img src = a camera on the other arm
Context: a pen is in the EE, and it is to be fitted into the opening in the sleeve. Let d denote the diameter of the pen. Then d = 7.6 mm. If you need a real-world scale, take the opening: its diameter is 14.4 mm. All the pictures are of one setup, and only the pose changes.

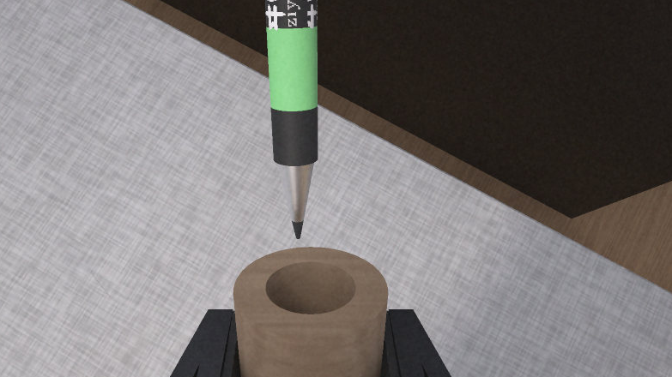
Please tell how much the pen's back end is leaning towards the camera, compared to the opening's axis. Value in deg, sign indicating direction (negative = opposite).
-1
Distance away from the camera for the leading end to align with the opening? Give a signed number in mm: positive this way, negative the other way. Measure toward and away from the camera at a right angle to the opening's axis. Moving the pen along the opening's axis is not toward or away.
-14
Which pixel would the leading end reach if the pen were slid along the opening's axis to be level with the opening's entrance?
[298, 242]

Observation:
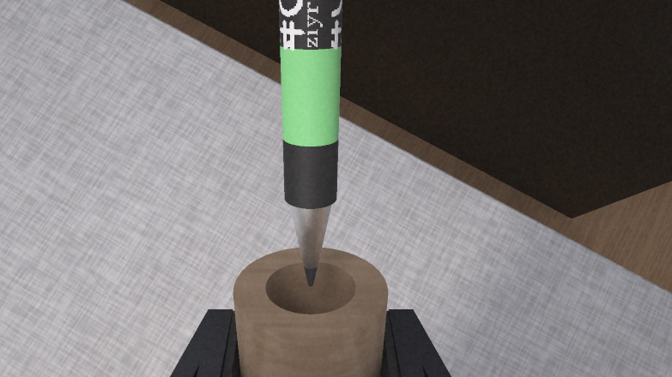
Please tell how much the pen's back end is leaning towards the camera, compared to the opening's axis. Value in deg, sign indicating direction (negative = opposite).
0
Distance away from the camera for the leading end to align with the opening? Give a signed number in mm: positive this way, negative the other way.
0
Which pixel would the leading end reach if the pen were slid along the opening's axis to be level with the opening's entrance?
[310, 285]

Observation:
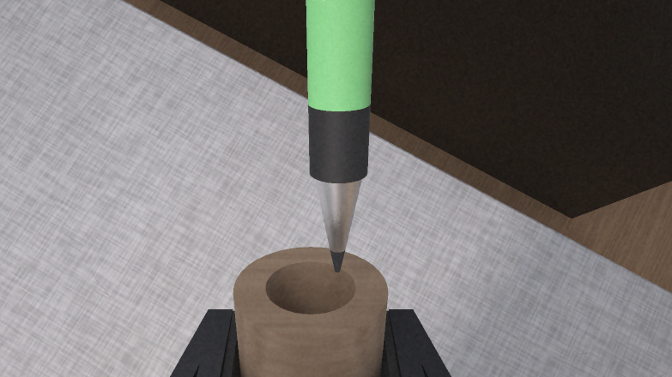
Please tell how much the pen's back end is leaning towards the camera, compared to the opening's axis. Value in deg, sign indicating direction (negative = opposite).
0
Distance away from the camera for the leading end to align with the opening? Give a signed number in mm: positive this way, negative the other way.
4
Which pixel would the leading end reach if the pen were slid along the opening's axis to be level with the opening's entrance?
[336, 303]

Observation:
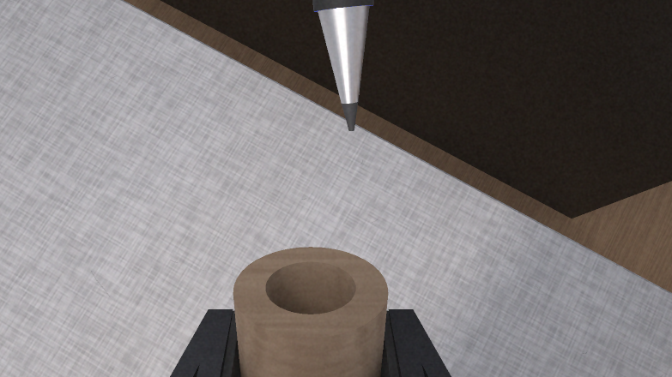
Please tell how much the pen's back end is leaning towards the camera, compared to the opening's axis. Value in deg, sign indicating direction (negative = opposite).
-6
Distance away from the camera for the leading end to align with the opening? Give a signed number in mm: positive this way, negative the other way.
-2
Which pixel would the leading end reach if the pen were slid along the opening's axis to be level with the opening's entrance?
[345, 280]

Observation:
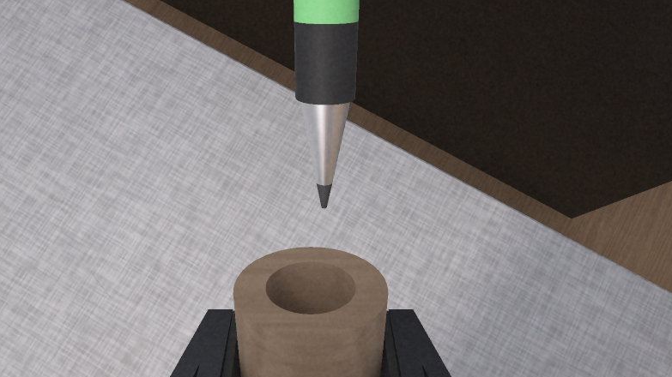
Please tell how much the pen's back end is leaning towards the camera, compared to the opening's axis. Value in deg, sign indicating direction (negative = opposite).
0
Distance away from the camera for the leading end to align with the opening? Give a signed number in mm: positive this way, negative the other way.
2
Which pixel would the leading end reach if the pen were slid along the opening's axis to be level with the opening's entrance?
[322, 292]
